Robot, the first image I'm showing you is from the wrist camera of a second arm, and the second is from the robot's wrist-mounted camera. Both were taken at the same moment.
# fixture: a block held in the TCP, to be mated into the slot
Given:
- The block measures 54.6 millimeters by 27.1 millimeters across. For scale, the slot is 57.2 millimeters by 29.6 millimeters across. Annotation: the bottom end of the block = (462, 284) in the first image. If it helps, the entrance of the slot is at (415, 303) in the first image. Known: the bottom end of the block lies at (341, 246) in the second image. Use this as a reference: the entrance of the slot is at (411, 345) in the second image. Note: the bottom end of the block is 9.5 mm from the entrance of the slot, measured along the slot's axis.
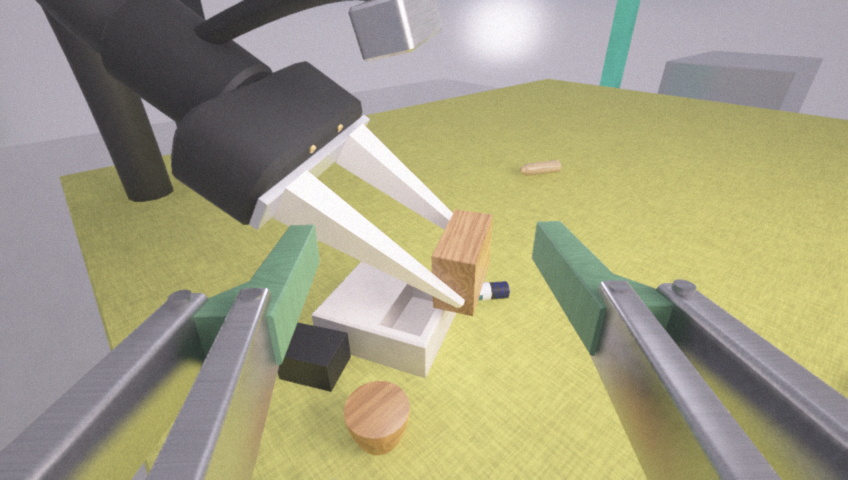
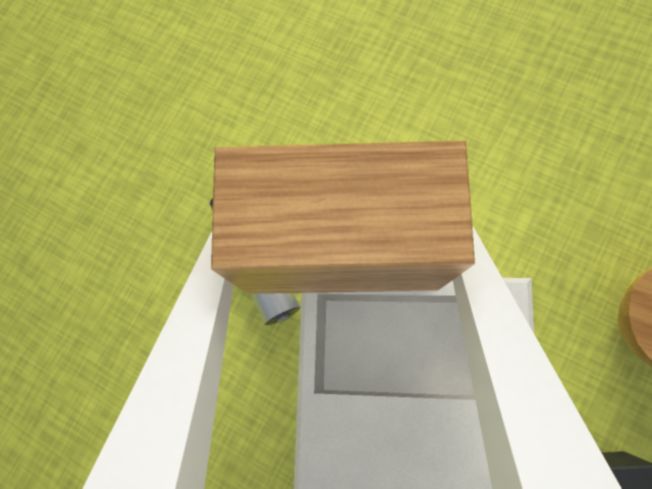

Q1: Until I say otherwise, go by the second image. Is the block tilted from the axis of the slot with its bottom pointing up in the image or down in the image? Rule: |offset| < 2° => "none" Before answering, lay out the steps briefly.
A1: Bottom at (341, 246)
30 mm back along its center line: (341, 220)
If it were straight, that would be at (327, 220)
The difference has a component of 0.3 px down in the image
At about 4.06 px/mm, that's 0.3 / 4.06 = 0.1 mm
Its top leans asin(0.1 / 30) = 0° that way
Final answer: none
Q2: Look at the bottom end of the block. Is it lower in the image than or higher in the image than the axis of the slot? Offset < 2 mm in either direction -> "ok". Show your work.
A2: Bottom at (341, 246), slot at (411, 345)
Gap along the axis ≈ 9.5 mm
Pushed straight in, it lands at (345, 252)
Its miss has a component of 93.4 px up in the image
Scale that way ≈ 3.3 px/mm
Offset = 93.4 / 3.3 = 28.3 mm
Final answer: higher
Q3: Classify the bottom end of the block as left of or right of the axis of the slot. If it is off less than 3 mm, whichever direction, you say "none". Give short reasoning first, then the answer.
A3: Bottom at (341, 246), slot at (411, 345)
Gap along the axis ≈ 9.5 mm
Pushed straight in, it lands at (345, 252)
Its miss has a component of 64.4 px left
Scale that way ≈ 3.32 px/mm
Offset = 64.4 / 3.32 = 19.4 mm
Final answer: left
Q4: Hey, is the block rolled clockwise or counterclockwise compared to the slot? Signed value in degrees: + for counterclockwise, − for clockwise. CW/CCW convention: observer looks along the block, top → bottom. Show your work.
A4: Across its bottom, its midline runs from (250, 248) to (433, 244)
Matched to the slot, that would run from (250, 244) to (433, 248)
So it's rolled about 3° counterclockwise
Final answer: +3
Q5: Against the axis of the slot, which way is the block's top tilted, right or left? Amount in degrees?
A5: right, 6°
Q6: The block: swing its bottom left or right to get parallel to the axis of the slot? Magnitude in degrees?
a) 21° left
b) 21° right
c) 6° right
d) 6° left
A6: c
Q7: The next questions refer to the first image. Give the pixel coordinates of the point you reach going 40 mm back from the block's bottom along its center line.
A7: (464, 239)
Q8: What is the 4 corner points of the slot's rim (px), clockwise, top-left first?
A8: (412, 276), (448, 285), (420, 336), (378, 324)
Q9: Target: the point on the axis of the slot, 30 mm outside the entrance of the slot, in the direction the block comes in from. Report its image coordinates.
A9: (415, 268)
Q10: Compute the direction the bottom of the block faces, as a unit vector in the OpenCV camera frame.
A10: [0.04, 0.81, 0.59]
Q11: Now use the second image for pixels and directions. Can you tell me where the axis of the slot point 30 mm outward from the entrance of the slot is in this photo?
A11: (413, 342)
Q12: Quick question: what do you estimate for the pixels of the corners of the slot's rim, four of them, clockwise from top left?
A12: (317, 293), (510, 296), (514, 401), (313, 393)
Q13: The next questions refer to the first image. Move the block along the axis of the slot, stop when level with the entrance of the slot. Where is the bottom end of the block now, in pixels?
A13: (462, 295)
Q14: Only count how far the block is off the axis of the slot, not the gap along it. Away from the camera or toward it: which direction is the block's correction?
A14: Toward the camera.
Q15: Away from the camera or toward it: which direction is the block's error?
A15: Away from the camera.
